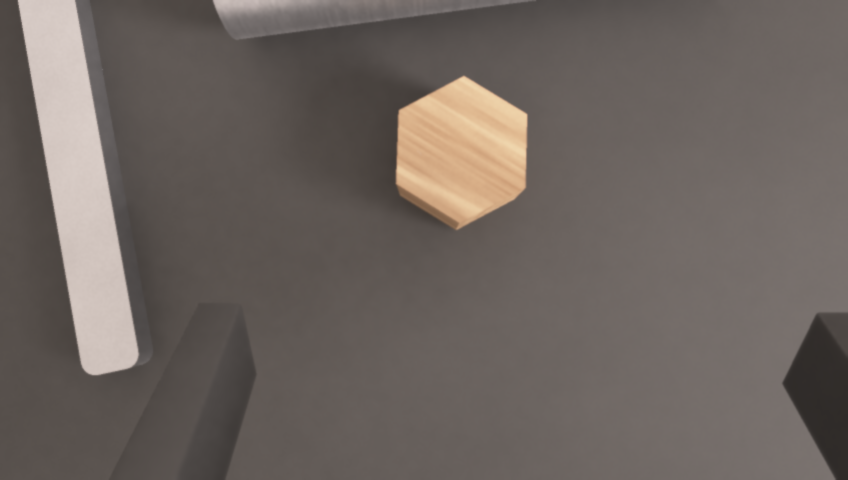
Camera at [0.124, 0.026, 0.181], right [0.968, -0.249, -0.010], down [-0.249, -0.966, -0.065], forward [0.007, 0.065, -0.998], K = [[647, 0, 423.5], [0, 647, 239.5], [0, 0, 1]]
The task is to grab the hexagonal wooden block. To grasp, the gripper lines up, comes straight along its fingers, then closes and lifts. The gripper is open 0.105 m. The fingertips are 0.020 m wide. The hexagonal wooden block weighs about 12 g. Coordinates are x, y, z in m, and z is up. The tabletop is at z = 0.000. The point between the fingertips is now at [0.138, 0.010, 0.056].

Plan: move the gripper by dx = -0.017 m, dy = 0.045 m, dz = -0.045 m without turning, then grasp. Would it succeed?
Yes.

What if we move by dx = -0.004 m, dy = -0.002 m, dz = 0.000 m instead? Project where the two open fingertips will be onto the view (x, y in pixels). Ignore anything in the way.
[230, 355] and [780, 364]

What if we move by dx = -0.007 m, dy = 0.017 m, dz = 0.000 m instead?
[194, 265] and [738, 273]

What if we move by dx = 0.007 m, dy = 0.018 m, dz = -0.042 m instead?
[304, 250] and [711, 256]

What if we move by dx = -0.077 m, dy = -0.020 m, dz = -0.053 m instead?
[45, 465] and [431, 472]
